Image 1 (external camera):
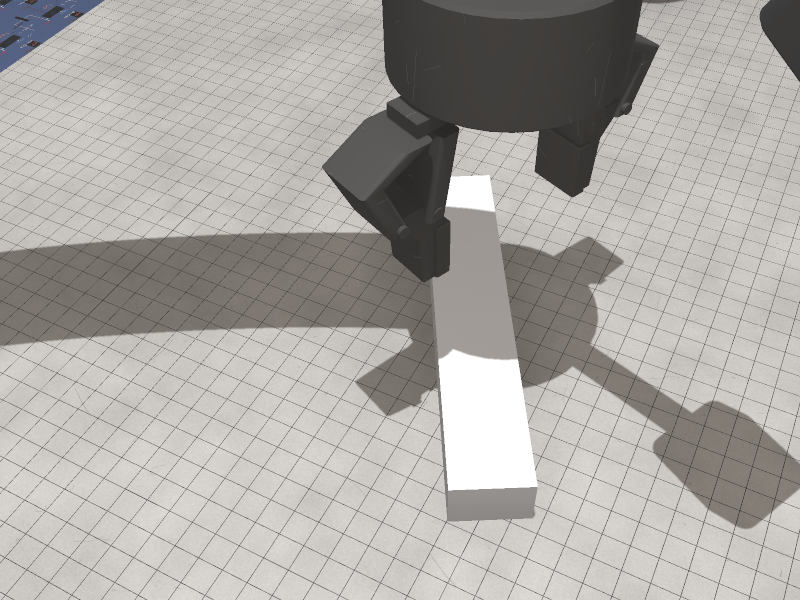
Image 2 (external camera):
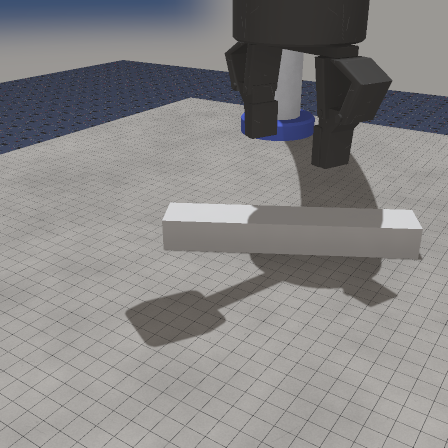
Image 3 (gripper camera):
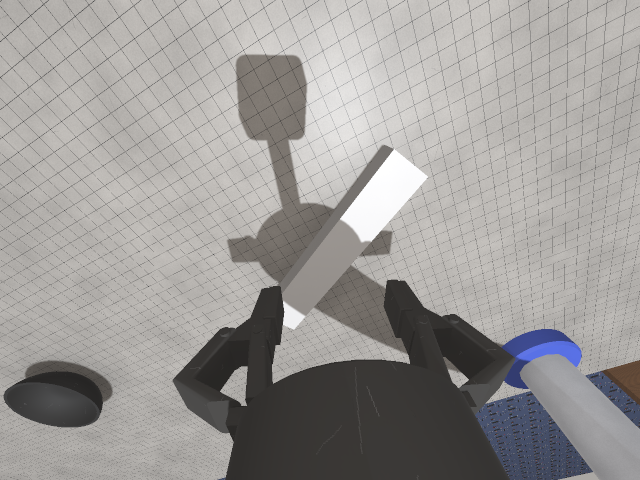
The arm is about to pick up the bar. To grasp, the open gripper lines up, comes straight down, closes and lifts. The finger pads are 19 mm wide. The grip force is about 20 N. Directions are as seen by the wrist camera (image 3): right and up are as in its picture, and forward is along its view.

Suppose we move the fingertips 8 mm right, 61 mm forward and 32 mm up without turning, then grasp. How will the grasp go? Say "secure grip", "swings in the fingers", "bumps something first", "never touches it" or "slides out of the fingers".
secure grip

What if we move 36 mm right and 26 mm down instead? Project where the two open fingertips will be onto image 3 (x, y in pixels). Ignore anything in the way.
(341, 342) and (442, 336)

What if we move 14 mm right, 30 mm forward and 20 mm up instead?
(307, 262) and (392, 257)

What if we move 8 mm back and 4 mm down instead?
(280, 309) and (388, 303)

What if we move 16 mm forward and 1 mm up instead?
(286, 292) and (378, 286)

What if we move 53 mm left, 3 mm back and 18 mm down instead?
(194, 329) and (299, 323)

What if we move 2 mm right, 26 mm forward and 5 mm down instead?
(291, 296) and (377, 291)

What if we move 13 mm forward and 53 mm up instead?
(285, 214) and (379, 210)
